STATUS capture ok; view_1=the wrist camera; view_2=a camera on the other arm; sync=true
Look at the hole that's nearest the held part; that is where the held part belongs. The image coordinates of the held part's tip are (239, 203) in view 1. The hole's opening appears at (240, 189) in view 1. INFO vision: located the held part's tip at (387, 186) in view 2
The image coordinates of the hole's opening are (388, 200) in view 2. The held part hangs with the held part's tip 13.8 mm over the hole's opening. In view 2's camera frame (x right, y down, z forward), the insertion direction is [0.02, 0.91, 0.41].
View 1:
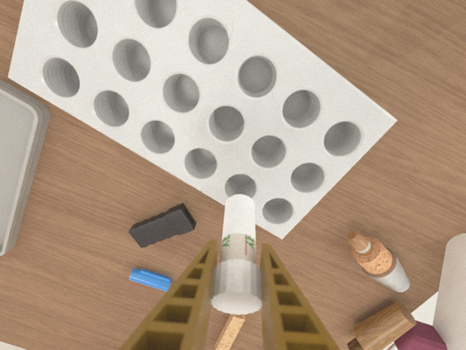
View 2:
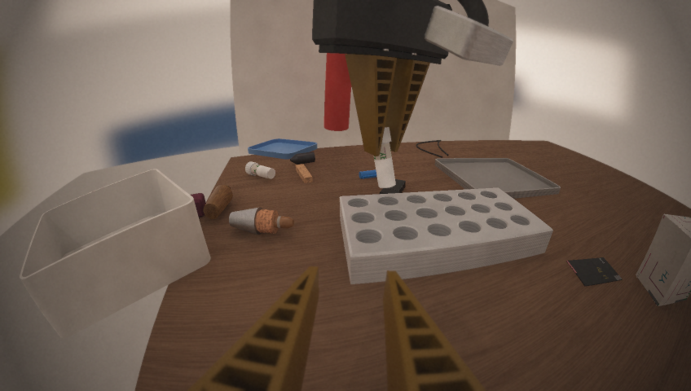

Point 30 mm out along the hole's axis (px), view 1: (238, 217)
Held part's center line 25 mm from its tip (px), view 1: (238, 241)
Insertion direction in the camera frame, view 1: [0.06, -0.41, 0.91]
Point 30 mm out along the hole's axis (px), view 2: (389, 170)
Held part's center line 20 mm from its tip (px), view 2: (384, 165)
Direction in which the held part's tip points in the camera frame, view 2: [0.18, 0.96, 0.23]
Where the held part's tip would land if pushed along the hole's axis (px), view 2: (386, 199)
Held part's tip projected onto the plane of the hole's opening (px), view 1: (240, 191)
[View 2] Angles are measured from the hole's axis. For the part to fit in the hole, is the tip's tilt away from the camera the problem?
No
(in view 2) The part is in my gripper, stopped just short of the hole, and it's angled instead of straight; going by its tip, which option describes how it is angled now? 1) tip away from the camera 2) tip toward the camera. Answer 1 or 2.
2
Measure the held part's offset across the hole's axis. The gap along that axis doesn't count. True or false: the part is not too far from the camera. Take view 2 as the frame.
False
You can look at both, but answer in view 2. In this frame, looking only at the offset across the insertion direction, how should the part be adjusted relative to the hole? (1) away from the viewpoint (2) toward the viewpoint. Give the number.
2
